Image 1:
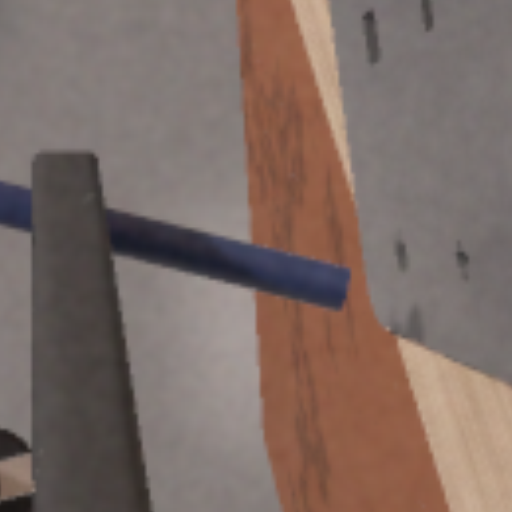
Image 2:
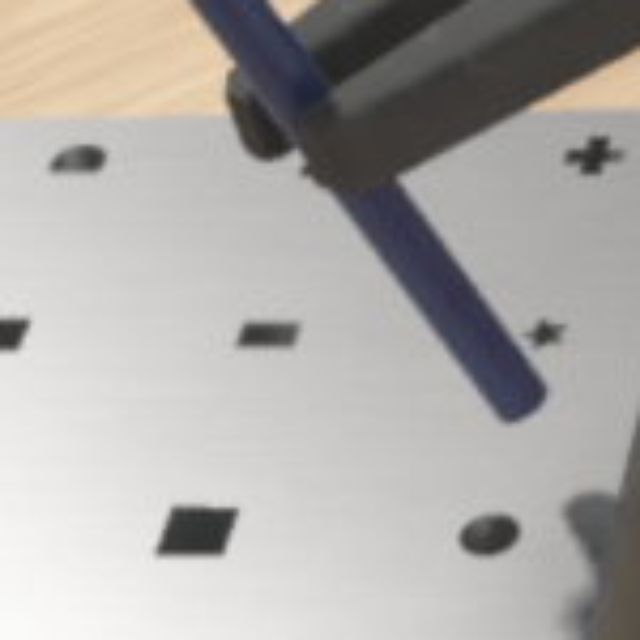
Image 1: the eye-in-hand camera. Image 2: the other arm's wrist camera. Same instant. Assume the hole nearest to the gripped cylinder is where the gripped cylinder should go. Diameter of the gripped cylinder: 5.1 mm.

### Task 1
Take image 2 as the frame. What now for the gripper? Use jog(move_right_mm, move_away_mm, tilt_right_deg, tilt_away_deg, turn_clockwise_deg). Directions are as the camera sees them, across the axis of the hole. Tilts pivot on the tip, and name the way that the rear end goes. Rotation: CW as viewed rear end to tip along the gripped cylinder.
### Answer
jog(-5.2, -6.0, 20, -6, 0)

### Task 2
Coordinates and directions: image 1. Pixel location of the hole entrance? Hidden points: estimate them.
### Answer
x=401, y=253

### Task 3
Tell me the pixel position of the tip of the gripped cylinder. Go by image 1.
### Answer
x=344, y=289

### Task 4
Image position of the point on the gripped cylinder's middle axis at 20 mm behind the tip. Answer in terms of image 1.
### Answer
x=171, y=246

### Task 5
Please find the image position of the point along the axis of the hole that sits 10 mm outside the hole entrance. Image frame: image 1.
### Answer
x=316, y=262

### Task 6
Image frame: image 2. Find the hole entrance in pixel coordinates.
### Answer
x=489, y=534

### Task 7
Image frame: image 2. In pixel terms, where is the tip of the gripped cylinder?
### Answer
x=522, y=401

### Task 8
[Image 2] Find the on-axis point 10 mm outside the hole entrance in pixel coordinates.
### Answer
x=469, y=447

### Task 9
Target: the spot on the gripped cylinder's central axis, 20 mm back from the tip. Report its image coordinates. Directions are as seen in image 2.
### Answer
x=398, y=233

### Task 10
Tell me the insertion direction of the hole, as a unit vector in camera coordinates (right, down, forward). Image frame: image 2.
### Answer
[0.14, 0.72, 0.68]

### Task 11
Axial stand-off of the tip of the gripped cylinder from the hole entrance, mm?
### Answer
8 mm

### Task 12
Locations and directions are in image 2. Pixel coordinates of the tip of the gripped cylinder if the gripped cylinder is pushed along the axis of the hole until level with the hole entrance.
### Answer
x=538, y=475

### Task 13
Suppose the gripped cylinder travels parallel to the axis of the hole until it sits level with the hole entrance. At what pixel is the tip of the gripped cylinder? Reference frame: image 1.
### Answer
x=420, y=281

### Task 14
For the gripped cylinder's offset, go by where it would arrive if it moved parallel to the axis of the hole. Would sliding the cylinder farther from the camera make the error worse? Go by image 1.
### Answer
No

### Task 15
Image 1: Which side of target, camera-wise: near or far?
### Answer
Near.
